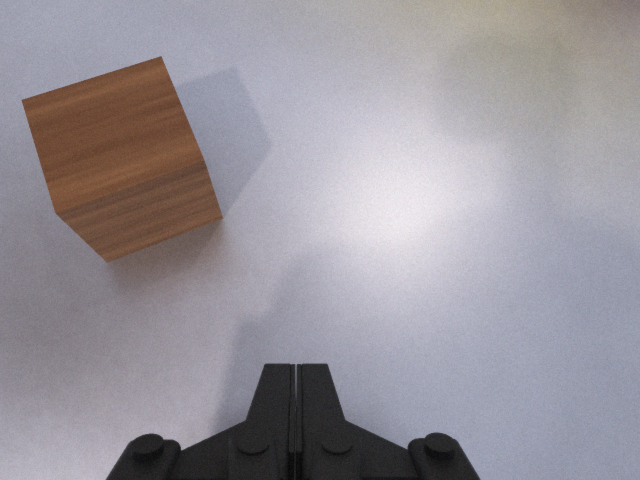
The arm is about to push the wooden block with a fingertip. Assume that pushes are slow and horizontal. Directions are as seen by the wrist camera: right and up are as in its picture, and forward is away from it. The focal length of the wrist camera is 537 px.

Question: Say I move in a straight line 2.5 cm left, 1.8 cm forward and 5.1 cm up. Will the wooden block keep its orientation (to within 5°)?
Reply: No
